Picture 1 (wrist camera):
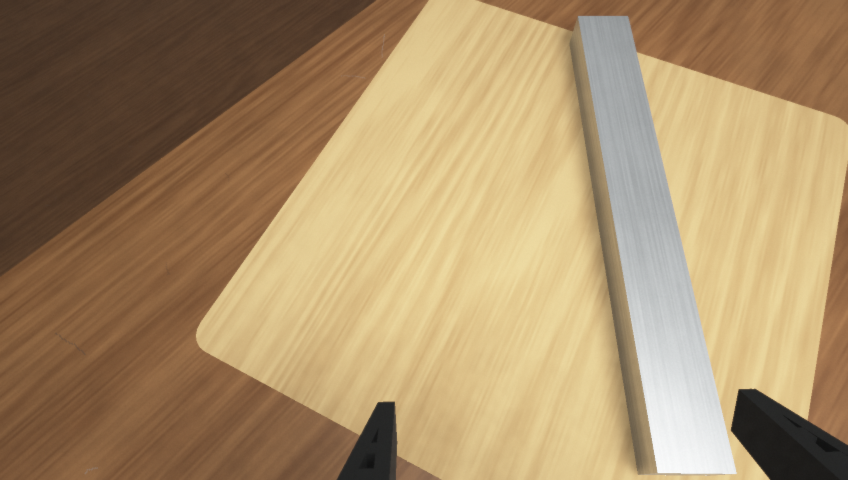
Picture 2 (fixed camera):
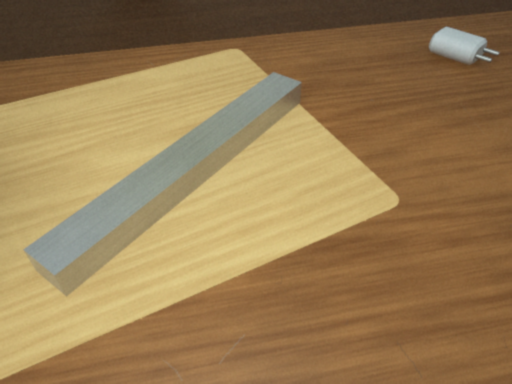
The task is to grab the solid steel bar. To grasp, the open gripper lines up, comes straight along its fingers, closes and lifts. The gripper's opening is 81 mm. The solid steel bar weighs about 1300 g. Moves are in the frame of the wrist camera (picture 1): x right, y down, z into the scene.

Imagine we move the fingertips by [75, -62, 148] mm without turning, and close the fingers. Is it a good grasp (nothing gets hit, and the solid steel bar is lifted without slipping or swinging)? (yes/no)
yes

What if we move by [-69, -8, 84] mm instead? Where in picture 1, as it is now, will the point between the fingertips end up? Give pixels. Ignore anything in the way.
[337, 323]

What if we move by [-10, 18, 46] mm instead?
[496, 421]
